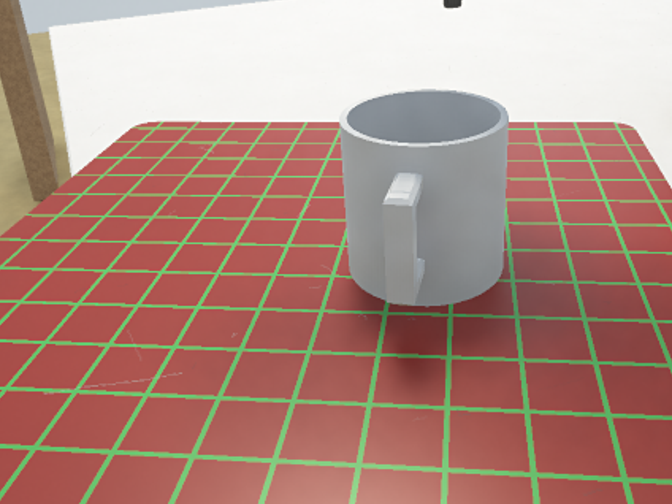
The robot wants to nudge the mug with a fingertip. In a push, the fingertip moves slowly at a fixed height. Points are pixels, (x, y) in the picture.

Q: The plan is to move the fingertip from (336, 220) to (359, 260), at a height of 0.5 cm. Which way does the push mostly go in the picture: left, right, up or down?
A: down

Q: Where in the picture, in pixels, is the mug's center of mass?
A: (422, 208)

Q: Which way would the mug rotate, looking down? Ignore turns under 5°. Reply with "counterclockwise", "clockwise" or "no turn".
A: counterclockwise
